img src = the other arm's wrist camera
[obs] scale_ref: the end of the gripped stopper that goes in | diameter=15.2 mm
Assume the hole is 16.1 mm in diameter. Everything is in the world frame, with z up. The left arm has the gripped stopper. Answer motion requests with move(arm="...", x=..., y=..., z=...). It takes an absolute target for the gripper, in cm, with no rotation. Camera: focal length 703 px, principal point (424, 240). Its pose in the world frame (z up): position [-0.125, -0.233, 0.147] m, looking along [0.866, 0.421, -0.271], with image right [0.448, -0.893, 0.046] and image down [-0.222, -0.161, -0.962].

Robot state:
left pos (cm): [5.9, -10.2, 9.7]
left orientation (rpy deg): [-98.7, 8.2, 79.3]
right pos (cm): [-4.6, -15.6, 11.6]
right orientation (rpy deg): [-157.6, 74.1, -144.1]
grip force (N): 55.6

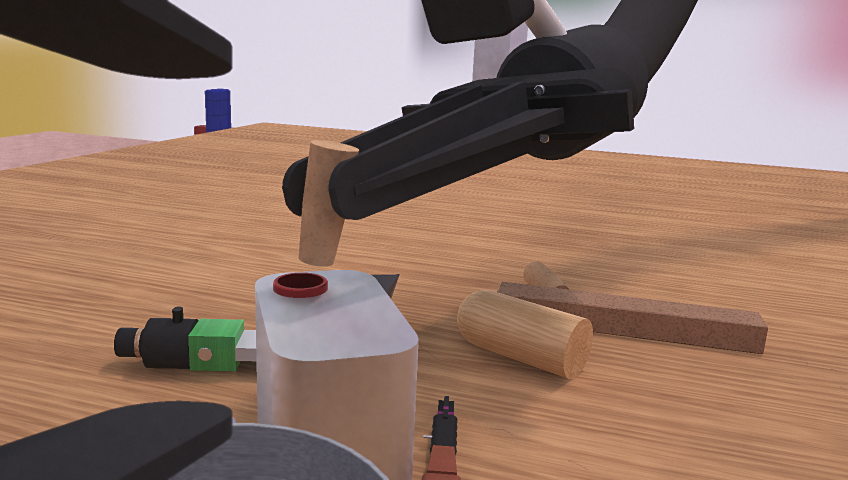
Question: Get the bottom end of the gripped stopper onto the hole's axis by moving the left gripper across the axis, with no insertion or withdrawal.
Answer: move(arm="left", x=5.9, y=-9.5, z=9.7)
